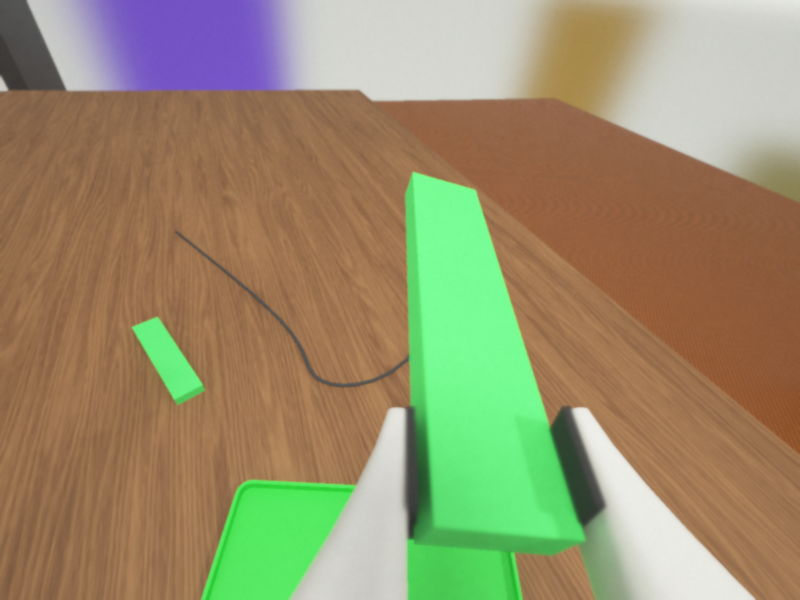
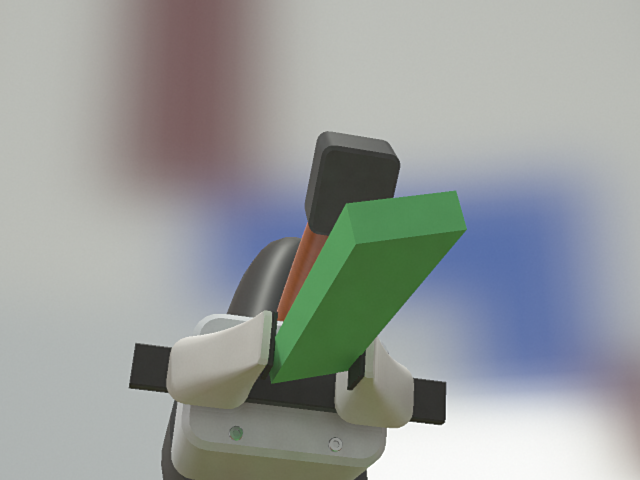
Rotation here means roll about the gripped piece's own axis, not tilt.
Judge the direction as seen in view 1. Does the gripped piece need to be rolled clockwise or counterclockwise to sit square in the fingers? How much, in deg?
Counterclockwise, 17°

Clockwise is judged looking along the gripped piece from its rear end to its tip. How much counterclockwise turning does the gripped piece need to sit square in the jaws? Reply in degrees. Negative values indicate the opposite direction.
+17

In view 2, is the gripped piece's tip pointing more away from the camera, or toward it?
Toward

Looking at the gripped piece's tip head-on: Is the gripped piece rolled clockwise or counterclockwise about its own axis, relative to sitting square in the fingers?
Counterclockwise

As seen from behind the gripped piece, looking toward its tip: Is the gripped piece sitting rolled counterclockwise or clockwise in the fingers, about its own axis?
Clockwise
